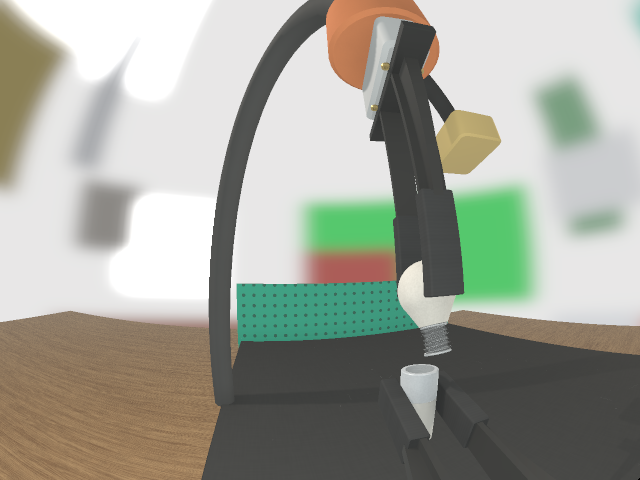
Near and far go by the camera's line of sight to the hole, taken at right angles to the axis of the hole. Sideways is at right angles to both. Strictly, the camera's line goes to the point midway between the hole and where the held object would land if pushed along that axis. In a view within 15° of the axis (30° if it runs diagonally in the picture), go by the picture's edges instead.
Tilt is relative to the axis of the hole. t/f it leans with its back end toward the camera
false

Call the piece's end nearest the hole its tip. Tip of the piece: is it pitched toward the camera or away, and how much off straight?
Toward, 10.4°

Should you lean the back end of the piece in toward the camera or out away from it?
toward

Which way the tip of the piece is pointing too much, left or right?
It points too much to the right.

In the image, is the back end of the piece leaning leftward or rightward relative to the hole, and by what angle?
Leftward, 9.6°

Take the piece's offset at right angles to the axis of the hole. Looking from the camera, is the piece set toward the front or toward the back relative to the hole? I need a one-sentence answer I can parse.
It is set toward the front.

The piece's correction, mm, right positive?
-7.3 mm
